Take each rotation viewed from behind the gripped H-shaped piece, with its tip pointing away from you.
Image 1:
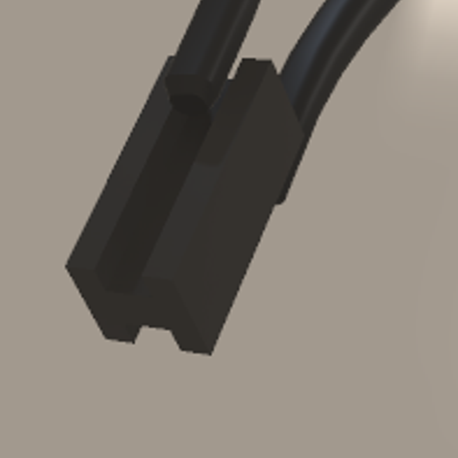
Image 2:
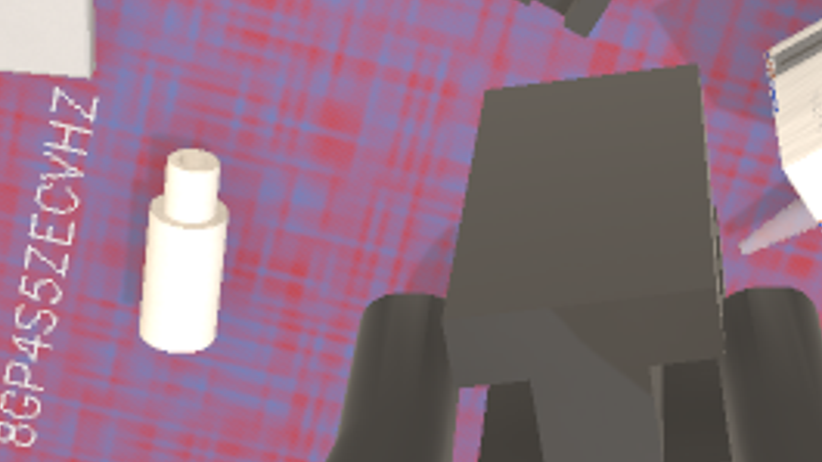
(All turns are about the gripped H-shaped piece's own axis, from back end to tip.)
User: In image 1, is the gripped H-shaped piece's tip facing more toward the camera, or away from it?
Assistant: Toward

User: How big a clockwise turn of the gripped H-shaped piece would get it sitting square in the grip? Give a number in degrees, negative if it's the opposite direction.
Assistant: 7

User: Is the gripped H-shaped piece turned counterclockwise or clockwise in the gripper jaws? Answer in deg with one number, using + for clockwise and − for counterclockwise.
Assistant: -7
